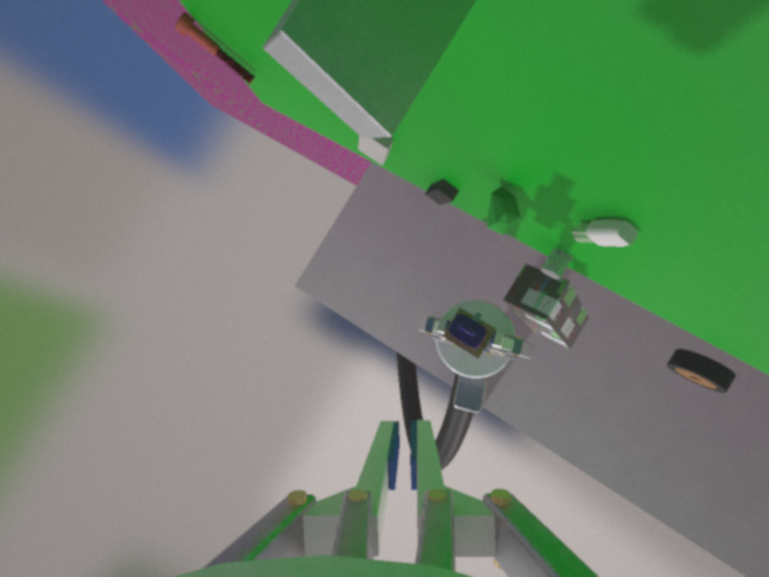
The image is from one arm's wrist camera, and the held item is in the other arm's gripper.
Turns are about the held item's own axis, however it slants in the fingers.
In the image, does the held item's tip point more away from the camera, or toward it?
toward
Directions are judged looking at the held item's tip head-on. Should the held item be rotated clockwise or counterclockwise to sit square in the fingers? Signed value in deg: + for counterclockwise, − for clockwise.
18
